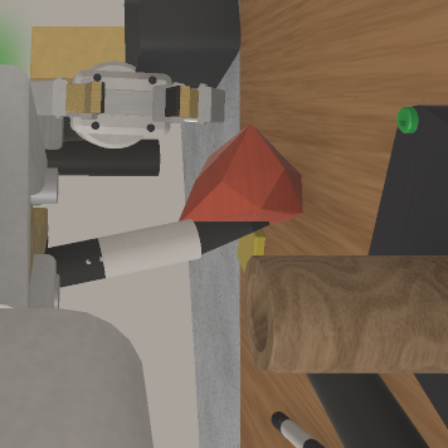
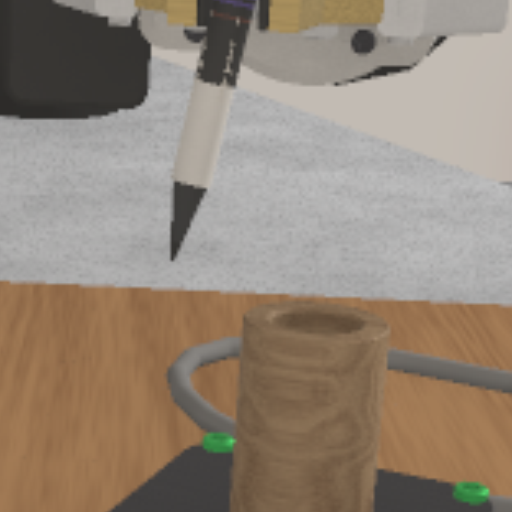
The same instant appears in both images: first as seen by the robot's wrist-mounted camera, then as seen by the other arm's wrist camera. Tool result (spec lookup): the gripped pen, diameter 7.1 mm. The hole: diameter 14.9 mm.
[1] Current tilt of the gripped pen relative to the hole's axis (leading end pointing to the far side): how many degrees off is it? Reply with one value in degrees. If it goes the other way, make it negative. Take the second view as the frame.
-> -6

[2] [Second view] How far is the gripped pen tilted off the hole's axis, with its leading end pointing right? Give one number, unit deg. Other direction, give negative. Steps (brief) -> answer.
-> Leading end at (171, 260)
30 mm back along its center line: (212, 91)
If it were straight, that would be at (181, 89)
The difference has a component of 30.4 px right
At about 5.84 px/mm, that's 30.4 / 5.84 = 5.2 mm
Its rear end leans asin(5.2 / 30) = 10° that way, so its leading end points left
Answer: -10

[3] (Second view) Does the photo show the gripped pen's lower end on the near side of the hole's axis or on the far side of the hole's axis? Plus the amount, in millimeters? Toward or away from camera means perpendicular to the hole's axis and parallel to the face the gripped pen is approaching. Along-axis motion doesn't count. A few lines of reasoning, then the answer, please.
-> The second view: leading end at (171, 260), hole at (316, 320)
The first view: leading end at (268, 223), hole at (256, 312)
Let g be the gap along the axis, d the offset away from the second view's camera, and s the offset to the right in the second view
s ≈ -25.2 mm
In the second view it looks 8.3 mm out along the axis: 0.96 g + 0.27 d + 0.01 s = 8.3
In the first view it looks -3.6 mm out along the axis: 0.97 g - 0.23 d + 0.1 s = -3.6
Solving: g = 3.5 mm, d = 19.3 mm
Answer: 19.3 mm to the far side

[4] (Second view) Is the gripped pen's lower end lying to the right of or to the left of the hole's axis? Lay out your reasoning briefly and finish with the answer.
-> Leading end at (171, 260), hole at (316, 320)
Gap along the axis ≈ 3.6 mm
Pushed straight in, it lands at (170, 280)
Its miss has a component of 148.0 px left
Scale that way ≈ 5.88 px/mm
Offset = 148.0 / 5.88 = 25.2 mm
Answer: Left

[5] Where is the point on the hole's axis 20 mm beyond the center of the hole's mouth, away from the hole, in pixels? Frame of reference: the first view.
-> (165, 311)

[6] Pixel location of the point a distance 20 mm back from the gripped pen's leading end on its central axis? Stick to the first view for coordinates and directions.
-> (163, 245)

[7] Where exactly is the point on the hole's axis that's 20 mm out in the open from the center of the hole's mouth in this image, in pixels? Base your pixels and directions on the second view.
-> (326, 200)

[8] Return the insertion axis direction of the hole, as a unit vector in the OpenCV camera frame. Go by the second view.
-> [-0.04, 0.95, 0.31]

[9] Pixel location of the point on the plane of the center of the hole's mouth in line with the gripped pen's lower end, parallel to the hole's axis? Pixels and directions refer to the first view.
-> (288, 223)

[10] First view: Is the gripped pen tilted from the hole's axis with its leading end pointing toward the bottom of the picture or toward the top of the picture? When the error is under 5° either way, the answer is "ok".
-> Up

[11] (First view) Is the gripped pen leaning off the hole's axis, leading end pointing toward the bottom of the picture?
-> No
